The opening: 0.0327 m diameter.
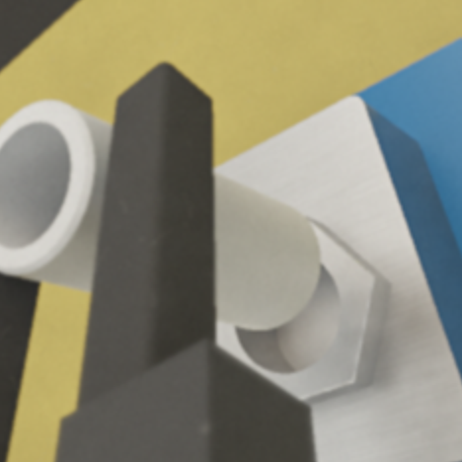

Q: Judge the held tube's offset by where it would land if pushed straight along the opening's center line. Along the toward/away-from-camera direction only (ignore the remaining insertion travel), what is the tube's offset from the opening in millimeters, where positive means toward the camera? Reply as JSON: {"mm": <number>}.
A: {"mm": 8}

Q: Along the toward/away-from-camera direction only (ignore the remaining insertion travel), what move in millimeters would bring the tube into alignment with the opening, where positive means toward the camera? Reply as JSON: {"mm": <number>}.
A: {"mm": -8}

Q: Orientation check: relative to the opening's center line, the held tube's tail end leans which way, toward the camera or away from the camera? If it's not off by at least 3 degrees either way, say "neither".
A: neither

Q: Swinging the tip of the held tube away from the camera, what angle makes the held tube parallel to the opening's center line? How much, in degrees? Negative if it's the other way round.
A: 0.4

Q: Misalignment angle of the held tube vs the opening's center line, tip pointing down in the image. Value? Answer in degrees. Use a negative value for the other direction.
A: -0.4

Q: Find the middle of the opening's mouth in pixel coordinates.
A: (284, 311)

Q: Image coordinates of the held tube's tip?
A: (262, 264)

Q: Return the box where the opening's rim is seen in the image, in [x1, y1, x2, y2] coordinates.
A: [233, 251, 340, 373]

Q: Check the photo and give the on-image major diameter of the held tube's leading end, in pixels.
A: 130 px

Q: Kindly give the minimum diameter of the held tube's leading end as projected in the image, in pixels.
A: 109 px

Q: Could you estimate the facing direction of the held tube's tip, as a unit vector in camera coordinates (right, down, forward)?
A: [0.65, 0.25, 0.71]

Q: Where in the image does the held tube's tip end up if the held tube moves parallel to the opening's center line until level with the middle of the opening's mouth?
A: (321, 285)

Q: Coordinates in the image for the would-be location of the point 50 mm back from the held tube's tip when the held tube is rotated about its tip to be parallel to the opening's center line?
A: (121, 215)

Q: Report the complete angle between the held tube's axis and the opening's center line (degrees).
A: 0.6 degrees
